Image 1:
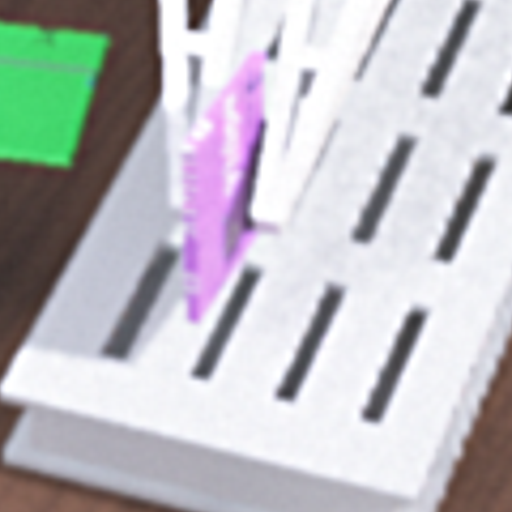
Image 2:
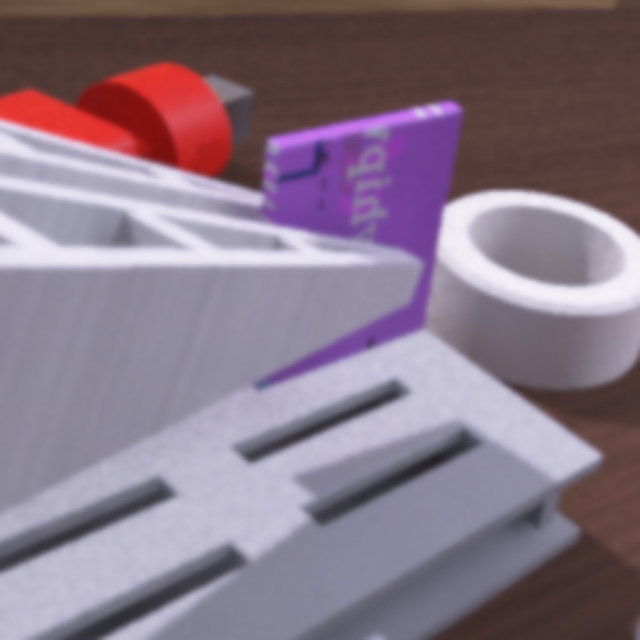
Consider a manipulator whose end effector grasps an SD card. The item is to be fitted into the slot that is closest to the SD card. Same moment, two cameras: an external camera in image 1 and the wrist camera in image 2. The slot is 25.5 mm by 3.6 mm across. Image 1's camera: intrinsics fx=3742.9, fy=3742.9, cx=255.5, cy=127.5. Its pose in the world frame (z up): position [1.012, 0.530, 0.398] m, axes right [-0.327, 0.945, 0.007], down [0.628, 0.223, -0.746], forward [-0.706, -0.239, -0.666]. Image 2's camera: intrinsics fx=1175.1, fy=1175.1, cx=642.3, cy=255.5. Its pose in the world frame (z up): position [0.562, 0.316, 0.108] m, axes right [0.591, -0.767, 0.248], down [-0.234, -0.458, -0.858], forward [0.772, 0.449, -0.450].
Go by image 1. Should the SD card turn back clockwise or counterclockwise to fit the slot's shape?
counterclockwise
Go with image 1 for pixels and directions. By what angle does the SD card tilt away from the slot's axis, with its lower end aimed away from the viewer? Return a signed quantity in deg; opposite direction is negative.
-4
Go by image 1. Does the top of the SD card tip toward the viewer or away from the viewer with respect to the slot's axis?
Away
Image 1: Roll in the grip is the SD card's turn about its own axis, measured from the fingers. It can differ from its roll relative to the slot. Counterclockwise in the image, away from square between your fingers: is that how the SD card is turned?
No
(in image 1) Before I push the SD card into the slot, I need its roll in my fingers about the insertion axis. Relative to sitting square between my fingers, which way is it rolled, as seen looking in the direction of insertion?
Clockwise
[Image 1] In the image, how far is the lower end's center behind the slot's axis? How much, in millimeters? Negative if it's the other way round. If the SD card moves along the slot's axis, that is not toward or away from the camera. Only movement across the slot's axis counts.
-0.3
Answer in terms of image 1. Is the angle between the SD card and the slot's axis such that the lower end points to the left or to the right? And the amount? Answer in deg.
1 degree right
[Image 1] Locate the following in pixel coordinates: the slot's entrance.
(226, 319)
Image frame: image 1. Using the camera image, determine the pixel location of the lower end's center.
(225, 274)
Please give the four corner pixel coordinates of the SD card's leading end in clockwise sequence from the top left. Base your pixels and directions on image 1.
(251, 224), (265, 227), (198, 326), (185, 323)
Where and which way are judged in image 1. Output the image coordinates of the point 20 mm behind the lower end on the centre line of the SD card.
(224, 165)
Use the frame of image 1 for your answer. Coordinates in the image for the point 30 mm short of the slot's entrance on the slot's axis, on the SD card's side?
(226, 166)
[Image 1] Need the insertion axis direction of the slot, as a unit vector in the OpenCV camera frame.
[-0.01, 0.75, 0.67]
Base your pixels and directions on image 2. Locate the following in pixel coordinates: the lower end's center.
(340, 355)
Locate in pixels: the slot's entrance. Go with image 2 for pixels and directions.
(328, 417)
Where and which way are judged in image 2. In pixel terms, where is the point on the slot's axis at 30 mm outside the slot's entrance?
(361, 207)
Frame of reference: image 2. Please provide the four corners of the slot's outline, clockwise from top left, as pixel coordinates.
(231, 446), (395, 378), (413, 391), (250, 462)
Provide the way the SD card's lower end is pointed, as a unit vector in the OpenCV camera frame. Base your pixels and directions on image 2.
[-0.24, 0.83, 0.51]
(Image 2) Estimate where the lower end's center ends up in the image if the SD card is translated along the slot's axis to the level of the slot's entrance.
(330, 416)
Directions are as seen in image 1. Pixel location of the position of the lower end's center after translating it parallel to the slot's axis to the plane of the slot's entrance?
(225, 320)
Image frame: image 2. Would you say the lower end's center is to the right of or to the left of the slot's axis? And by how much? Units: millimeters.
0.2 mm right
